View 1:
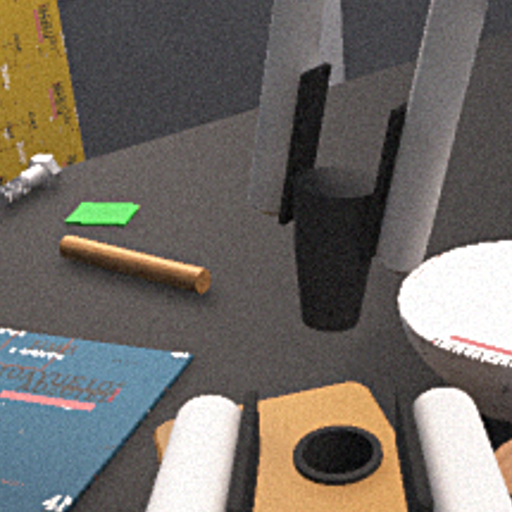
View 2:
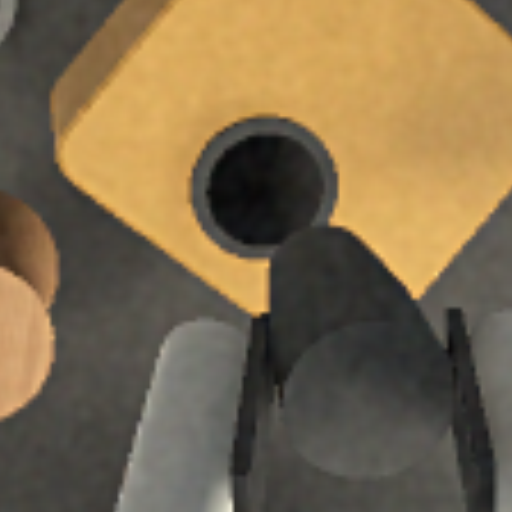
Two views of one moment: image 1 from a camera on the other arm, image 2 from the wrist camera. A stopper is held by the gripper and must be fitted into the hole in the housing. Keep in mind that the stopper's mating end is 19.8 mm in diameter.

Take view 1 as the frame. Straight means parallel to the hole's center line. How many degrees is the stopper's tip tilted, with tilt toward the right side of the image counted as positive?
-5°
